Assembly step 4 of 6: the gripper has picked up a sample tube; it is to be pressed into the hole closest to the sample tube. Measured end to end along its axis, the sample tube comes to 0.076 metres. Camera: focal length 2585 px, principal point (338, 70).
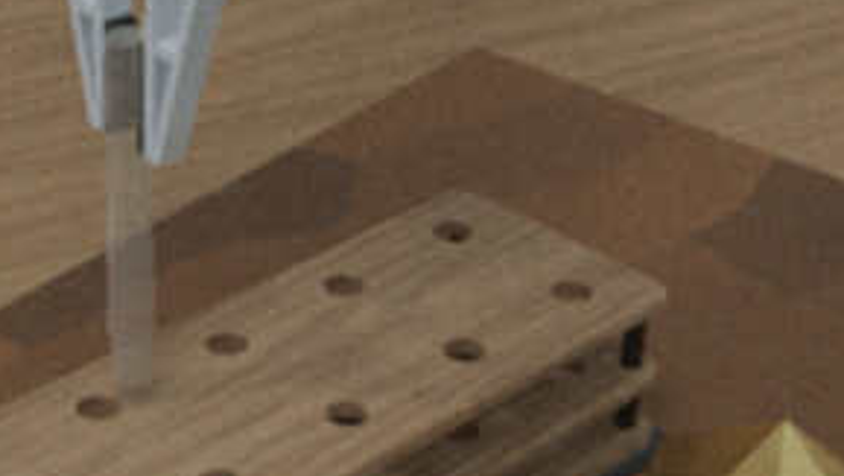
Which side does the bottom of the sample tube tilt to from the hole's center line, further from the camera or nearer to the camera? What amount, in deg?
Further, 0.7°
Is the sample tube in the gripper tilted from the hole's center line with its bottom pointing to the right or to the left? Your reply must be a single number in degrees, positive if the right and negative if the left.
0.8
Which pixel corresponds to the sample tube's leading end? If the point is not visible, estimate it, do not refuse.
(132, 389)
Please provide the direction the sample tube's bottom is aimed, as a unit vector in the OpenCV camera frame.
[-0.02, 0.89, 0.45]
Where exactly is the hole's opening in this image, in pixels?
(98, 407)
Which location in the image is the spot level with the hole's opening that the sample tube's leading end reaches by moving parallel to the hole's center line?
(132, 395)
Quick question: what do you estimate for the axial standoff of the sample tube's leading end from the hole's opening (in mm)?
1.5 mm
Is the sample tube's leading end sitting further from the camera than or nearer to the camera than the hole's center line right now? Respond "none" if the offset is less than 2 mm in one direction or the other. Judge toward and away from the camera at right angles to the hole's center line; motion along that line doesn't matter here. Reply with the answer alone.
Further
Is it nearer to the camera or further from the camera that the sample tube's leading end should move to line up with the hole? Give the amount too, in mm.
Nearer, 4.0 mm
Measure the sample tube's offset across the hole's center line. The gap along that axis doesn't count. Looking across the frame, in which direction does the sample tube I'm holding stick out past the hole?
To the right.
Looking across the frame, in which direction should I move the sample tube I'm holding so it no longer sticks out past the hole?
To the left.
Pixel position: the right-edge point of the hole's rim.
(121, 407)
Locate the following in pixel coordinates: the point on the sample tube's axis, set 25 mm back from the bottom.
(131, 278)
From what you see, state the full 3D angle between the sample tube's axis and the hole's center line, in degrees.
1.1°
